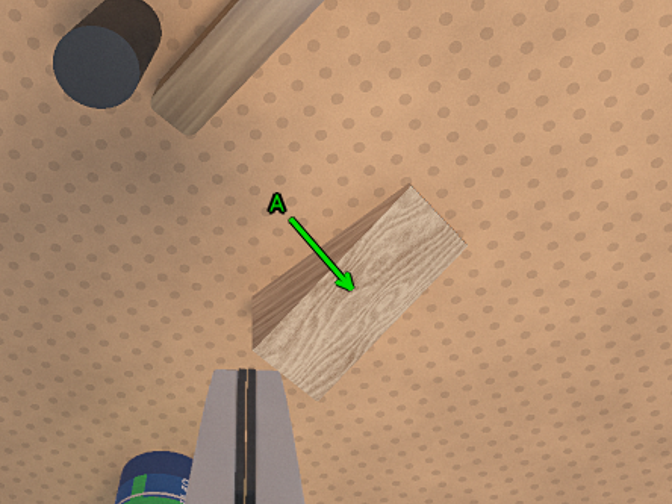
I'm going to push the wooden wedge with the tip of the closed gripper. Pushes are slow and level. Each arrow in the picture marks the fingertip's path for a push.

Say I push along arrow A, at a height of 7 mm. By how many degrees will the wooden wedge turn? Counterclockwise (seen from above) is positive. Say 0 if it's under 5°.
-31
